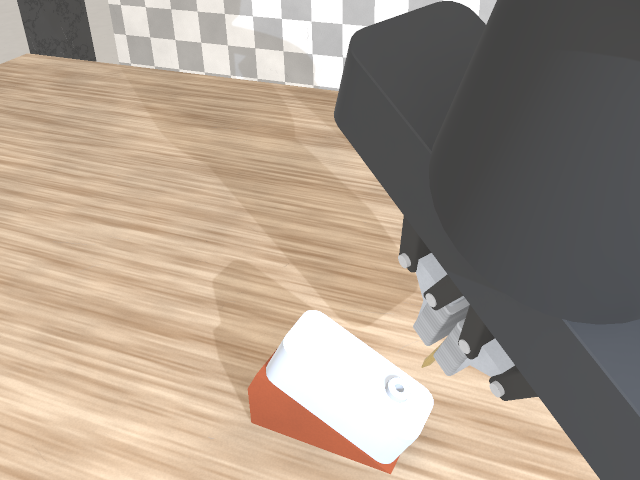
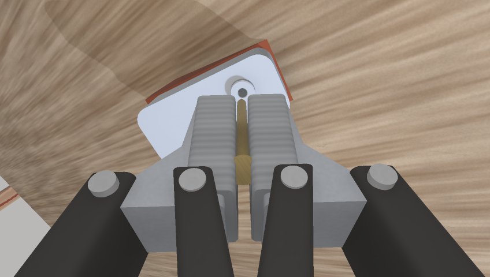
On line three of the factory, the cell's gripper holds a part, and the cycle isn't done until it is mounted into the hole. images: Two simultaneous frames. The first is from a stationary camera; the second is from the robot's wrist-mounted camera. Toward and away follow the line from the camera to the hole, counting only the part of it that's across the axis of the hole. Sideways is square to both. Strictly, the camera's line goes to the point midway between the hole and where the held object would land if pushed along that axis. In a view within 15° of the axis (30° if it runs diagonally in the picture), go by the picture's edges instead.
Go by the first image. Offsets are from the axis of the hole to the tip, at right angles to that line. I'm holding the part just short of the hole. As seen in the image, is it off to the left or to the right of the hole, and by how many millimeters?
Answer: To the right, 1 mm

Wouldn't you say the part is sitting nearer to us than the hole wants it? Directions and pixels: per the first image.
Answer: No
